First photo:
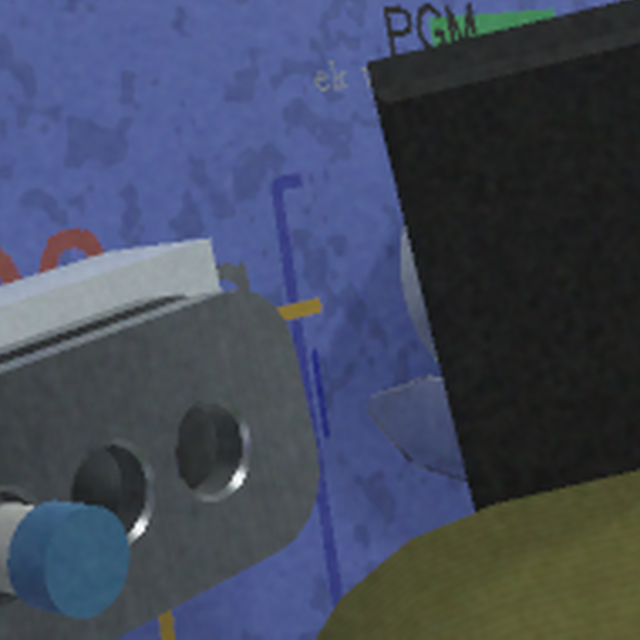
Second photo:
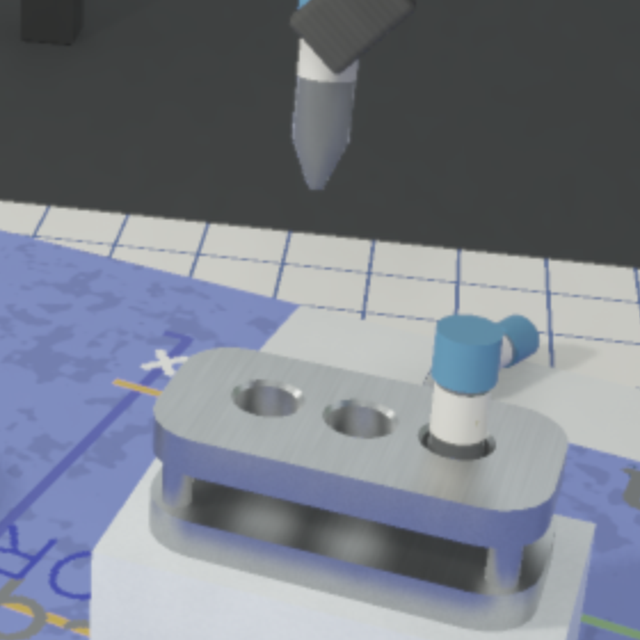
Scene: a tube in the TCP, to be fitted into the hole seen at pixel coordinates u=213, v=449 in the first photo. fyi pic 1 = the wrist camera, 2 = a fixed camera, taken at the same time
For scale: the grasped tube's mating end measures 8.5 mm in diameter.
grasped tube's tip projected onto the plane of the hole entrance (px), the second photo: (296, 431)
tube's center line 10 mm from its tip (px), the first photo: (443, 426)
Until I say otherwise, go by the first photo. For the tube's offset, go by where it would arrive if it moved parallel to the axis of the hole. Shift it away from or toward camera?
Away
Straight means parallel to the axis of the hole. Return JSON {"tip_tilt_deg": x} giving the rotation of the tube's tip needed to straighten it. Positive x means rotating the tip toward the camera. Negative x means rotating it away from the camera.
{"tip_tilt_deg": -5.1}
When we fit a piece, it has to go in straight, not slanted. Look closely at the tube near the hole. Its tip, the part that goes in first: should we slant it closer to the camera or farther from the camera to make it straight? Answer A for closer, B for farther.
B
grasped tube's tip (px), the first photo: (373, 405)
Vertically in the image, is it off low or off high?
High
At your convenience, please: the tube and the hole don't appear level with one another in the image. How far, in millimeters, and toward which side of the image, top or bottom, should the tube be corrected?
Toward the bottom, 5.2 mm
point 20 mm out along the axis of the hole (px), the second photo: (275, 290)
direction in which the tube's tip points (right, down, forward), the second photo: [-0.06, 0.97, 0.22]
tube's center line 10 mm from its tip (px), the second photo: (322, 123)
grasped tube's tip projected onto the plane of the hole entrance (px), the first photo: (155, 401)
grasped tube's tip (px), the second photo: (315, 188)
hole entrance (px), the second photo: (267, 398)
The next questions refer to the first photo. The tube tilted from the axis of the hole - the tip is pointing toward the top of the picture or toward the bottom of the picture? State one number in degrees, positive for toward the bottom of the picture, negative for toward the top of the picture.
-10.1
